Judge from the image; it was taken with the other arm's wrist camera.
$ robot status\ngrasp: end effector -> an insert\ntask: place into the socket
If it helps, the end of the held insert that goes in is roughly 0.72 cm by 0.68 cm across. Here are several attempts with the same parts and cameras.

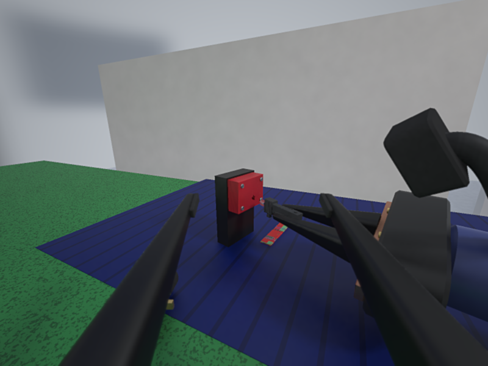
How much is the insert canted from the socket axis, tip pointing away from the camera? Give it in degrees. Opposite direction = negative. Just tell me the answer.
10.9
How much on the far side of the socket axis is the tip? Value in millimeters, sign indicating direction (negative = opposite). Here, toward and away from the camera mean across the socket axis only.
4
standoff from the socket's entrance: 10 mm

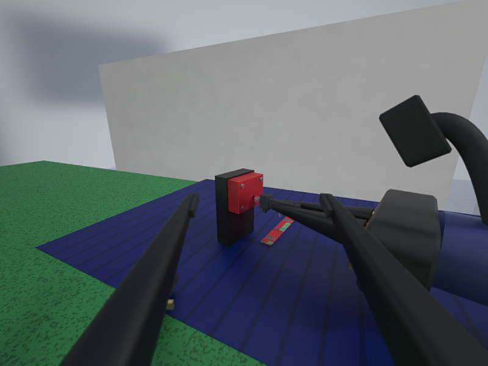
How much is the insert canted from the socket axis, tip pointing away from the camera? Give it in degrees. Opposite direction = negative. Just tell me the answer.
0.0
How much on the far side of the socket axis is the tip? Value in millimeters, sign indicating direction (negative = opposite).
0
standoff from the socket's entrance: 3 mm

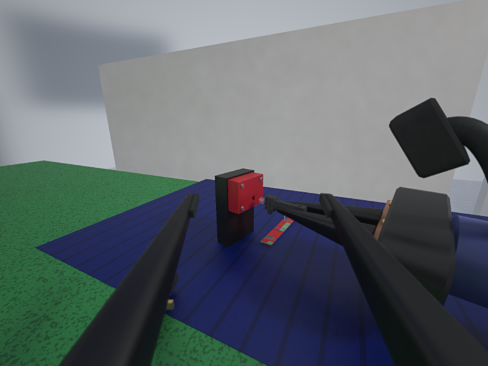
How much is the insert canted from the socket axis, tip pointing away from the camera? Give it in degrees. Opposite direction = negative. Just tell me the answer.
-0.2
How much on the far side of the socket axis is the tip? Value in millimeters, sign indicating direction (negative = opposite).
0
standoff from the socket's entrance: 10 mm

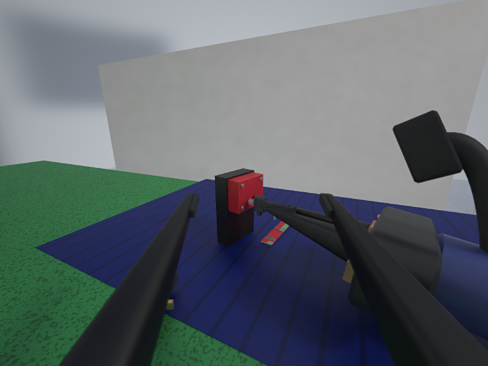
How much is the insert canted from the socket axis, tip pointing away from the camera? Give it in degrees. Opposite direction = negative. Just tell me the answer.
-0.8
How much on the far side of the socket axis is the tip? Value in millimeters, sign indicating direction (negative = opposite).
-10
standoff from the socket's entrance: 3 mm

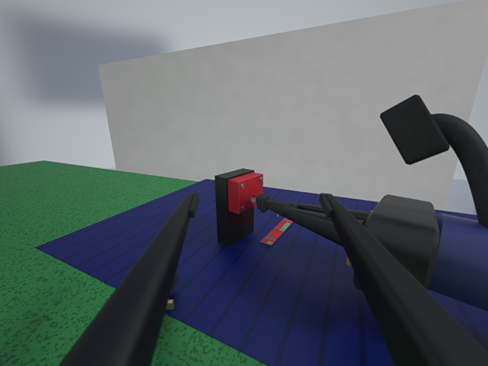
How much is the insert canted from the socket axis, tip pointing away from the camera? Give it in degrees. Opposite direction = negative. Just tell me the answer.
-2.8
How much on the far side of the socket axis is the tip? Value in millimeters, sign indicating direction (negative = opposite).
-5
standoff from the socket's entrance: 2 mm
